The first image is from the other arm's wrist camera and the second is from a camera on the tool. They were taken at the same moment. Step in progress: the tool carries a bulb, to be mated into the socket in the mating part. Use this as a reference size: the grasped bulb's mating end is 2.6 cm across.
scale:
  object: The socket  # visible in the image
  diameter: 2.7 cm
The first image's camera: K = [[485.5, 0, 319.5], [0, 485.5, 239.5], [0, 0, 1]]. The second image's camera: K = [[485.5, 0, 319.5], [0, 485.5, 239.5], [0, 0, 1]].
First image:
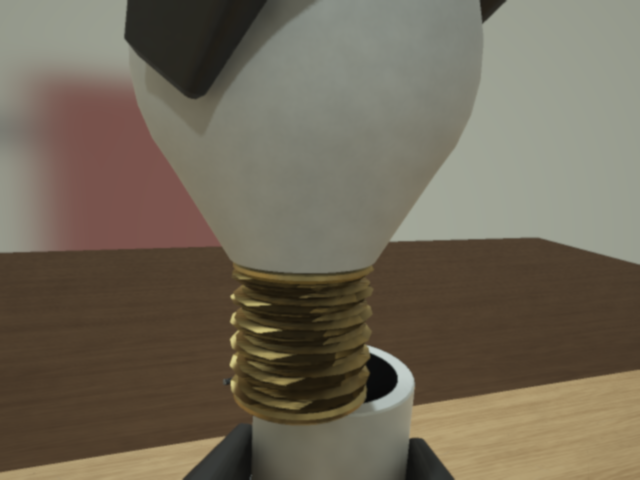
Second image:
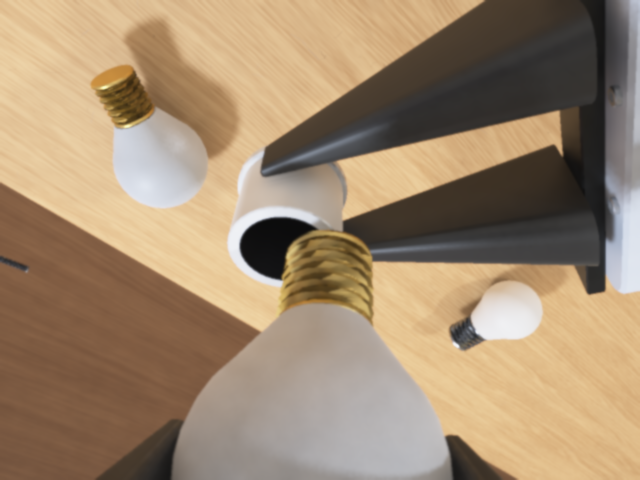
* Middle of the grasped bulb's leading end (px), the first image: [299, 392]
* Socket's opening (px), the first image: [334, 371]
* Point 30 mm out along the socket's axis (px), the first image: [343, 232]
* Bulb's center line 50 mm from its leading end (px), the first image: [306, 120]
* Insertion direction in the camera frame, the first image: [-0.05, 0.98, 0.20]
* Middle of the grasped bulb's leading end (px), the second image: [329, 258]
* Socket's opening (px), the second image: [284, 250]
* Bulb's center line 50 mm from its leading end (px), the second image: [315, 425]
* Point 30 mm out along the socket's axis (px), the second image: [273, 336]
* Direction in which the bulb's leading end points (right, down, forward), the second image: [0.07, -0.72, 0.69]
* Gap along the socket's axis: 1.0 mm
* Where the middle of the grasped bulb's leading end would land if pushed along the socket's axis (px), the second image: [329, 255]
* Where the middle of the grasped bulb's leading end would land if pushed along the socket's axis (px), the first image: [299, 397]
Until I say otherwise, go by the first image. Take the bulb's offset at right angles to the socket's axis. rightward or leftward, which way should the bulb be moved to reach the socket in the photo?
rightward
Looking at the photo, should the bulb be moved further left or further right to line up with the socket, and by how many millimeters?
Further right, 6.6 mm
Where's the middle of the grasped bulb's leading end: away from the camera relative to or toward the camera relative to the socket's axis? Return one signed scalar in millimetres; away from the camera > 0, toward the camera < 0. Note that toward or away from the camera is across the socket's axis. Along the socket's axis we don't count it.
-11.5
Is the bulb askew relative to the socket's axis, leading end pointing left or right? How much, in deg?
Right, 1.5°
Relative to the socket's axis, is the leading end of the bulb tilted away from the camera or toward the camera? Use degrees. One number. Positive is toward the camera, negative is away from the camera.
+2.6
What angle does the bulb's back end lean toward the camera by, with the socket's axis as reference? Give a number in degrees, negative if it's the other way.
-2.6
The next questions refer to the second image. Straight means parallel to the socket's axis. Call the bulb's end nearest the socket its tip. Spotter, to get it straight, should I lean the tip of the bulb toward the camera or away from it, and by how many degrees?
Away from the camera, 2.6°
